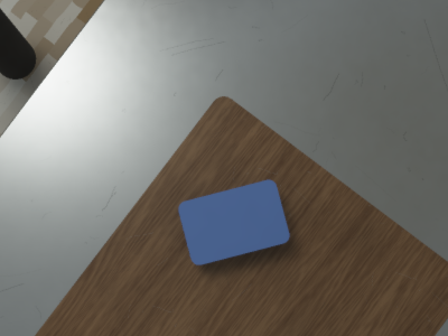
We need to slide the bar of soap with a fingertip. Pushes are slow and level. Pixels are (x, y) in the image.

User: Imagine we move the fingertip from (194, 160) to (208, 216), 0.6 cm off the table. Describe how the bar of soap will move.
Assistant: It slides, and turns counterclockwise by about 20° (seen from above).
